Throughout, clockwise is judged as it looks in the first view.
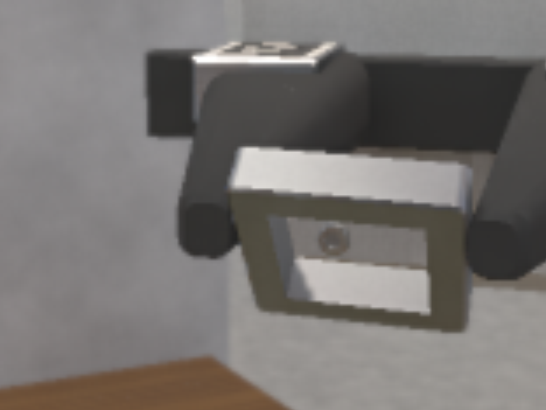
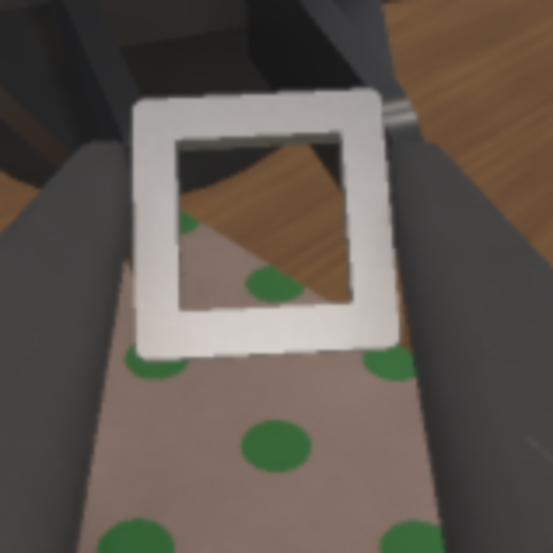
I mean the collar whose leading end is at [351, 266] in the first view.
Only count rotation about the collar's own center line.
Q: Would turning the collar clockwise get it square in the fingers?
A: No
